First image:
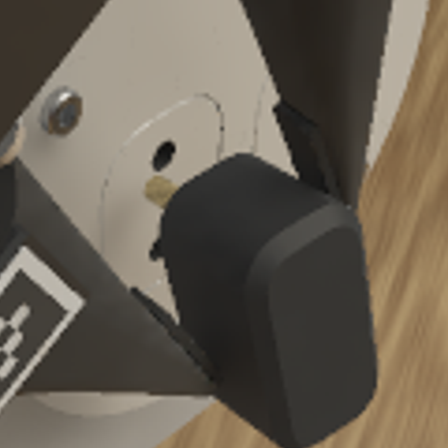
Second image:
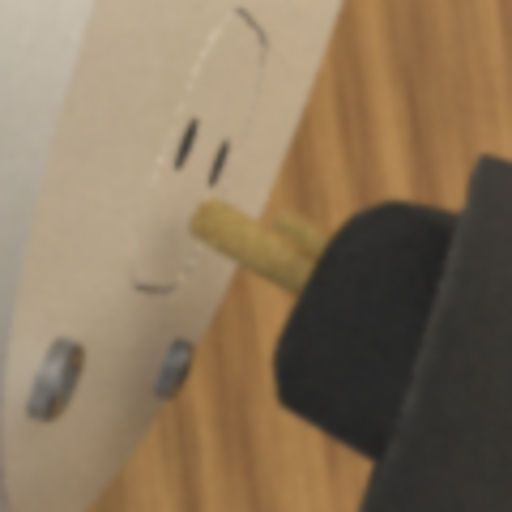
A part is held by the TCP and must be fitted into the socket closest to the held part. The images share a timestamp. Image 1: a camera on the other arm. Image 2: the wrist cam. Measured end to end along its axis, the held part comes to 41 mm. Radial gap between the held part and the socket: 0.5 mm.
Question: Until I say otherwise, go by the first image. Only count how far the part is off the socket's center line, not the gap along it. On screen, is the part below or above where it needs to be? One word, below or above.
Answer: below
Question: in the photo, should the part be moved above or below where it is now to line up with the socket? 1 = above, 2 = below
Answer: 1
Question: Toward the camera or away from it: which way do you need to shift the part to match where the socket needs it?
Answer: Away
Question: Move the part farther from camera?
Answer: Yes
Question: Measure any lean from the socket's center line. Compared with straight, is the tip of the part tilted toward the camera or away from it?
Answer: The tip is tilted 17° away from the camera.
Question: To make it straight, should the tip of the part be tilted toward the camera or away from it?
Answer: The tip should be tilted 17° toward the camera.
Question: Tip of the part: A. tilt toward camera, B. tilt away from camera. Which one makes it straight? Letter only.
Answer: A
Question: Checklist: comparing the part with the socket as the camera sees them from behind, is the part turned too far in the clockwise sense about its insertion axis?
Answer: No
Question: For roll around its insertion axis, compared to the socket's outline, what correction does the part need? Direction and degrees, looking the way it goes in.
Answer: Clockwise 7°
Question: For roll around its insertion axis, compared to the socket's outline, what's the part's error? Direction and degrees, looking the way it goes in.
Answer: Counterclockwise 7°
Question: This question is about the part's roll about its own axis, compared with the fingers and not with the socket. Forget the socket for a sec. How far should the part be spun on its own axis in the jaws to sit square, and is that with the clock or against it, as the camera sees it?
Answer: 26 degrees against the clock
